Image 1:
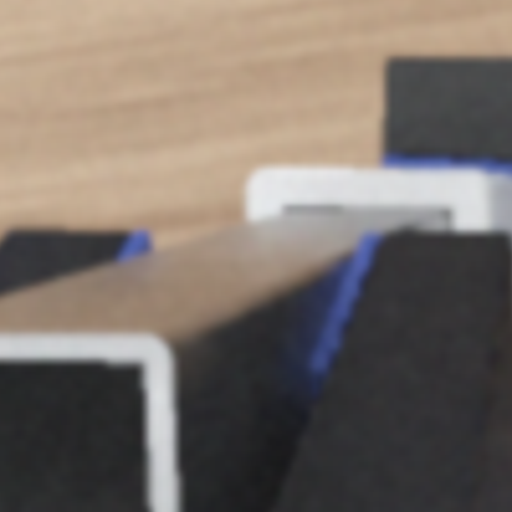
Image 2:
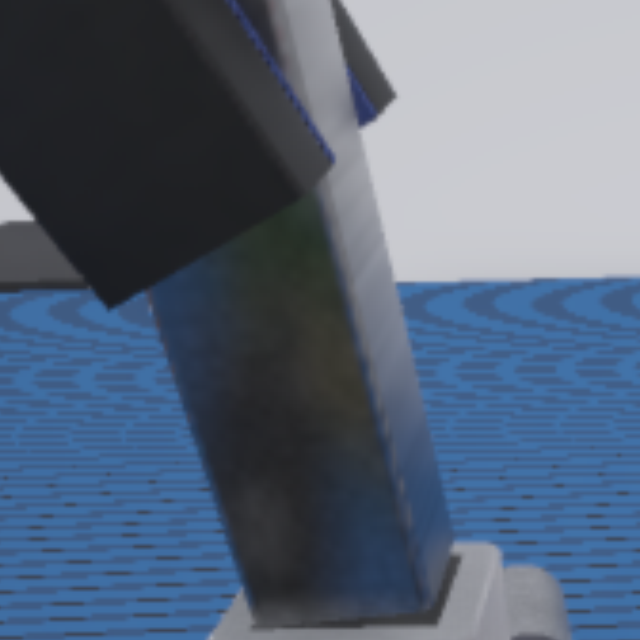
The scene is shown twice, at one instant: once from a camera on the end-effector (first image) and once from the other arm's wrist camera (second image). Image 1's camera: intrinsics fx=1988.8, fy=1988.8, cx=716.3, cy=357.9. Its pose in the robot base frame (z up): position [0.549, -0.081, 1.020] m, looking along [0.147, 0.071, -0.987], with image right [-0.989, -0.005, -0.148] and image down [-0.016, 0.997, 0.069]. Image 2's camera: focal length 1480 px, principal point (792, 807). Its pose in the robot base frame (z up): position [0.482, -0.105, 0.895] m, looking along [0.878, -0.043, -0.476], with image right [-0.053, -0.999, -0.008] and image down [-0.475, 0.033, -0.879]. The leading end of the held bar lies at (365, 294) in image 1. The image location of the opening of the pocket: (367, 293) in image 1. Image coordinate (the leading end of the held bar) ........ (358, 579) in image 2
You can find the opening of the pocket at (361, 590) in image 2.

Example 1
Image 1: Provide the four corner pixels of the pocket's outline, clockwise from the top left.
(281, 205), (452, 206), (453, 381), (282, 379)

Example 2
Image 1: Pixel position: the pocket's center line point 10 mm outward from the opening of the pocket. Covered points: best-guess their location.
(335, 297)

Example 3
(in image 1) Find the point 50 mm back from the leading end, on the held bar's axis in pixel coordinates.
(197, 389)

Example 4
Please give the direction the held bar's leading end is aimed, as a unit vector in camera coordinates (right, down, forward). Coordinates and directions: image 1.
[0.04, -0.15, 0.99]

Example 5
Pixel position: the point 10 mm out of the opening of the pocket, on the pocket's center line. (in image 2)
(343, 478)

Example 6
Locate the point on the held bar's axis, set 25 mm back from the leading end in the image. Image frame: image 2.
(276, 284)

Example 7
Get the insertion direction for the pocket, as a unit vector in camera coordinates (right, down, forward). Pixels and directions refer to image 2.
[0.00, 0.85, 0.53]

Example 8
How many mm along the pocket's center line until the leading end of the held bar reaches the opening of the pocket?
1.1 mm

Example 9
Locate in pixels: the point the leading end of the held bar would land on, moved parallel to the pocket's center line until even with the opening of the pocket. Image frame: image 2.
(360, 590)

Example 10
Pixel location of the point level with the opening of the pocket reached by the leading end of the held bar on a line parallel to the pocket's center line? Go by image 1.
(368, 294)

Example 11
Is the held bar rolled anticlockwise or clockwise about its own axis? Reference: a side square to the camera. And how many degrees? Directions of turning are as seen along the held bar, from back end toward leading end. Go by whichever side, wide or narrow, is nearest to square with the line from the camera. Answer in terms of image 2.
clockwise, 17 degrees

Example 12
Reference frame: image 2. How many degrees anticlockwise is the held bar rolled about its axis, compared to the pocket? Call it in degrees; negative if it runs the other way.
0

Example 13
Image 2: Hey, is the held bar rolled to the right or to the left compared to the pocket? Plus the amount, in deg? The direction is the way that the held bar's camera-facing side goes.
0 degrees

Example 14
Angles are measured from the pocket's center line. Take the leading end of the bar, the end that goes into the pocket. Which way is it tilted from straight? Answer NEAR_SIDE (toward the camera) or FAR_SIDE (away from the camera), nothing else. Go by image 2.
FAR_SIDE

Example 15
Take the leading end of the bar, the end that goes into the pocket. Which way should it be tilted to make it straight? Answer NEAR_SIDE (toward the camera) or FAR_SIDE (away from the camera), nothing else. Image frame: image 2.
NEAR_SIDE

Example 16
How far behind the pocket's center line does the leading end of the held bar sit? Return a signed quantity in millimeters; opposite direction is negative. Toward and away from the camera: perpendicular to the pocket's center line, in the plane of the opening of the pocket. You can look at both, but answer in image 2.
-0.1
